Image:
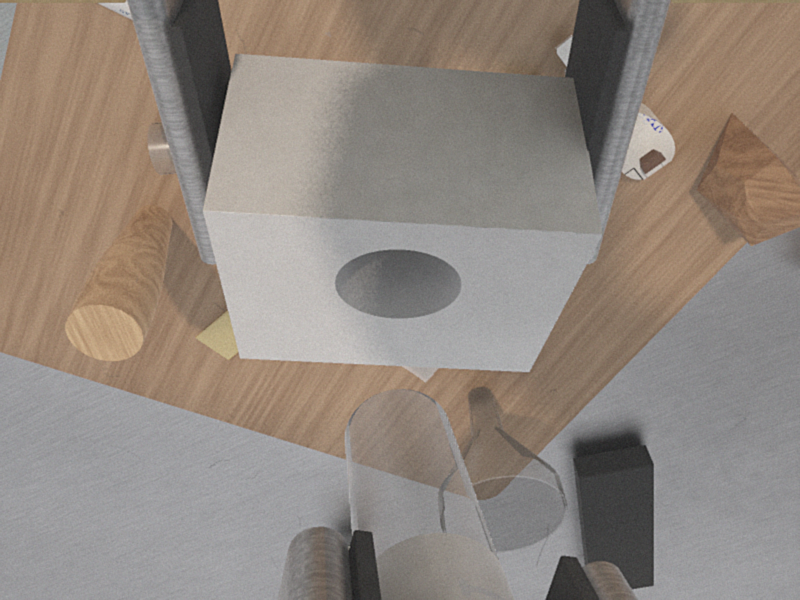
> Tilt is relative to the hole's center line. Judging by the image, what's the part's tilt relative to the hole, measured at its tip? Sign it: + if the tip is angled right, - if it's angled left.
-7°
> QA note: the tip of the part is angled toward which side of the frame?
Left
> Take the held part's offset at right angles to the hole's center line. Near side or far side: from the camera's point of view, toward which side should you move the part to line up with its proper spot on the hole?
Near side
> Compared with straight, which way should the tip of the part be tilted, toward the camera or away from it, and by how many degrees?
Toward the camera, 38°
